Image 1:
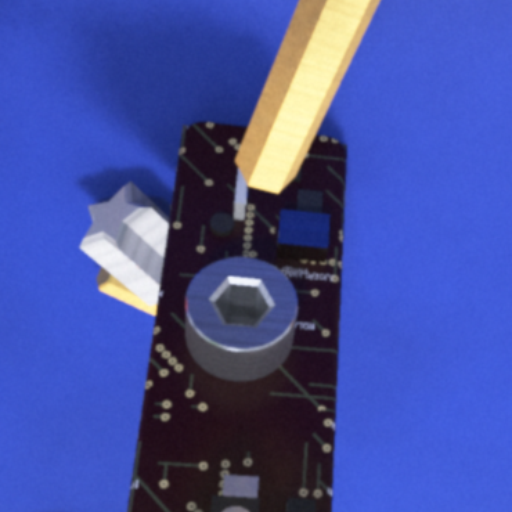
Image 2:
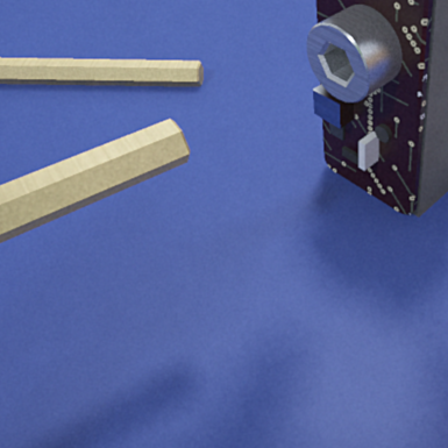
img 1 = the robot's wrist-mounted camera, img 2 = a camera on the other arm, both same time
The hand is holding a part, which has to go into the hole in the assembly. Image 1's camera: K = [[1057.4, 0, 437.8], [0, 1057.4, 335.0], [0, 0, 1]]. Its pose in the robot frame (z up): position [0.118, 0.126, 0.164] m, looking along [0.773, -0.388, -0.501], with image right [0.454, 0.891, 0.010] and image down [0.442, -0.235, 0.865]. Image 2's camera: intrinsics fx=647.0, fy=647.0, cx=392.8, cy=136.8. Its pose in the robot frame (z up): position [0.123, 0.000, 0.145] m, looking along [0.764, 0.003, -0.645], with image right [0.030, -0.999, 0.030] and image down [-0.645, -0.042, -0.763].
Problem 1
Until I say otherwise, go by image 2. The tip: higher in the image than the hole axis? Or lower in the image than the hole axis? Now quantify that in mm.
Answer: Higher, 3 mm
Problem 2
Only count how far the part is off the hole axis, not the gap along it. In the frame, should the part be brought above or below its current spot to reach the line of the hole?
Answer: Below
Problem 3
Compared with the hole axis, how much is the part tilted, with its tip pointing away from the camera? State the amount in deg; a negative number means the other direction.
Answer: -9
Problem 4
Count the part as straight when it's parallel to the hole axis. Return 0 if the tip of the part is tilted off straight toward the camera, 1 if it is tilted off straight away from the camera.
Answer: 0
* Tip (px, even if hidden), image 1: (264, 170)
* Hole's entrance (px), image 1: (242, 301)
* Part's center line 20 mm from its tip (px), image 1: (301, 87)
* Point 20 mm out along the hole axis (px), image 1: (246, 243)
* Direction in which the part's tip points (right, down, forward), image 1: [-0.39, 0.47, 0.79]
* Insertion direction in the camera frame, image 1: [-0.19, 0.49, 0.85]
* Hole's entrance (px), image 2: (335, 64)
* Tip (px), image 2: (181, 139)
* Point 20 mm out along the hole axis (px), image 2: (275, 100)
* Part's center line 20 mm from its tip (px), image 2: (82, 180)
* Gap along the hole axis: 44 mm
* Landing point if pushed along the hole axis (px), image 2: (329, 54)
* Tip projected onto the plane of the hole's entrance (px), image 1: (252, 311)
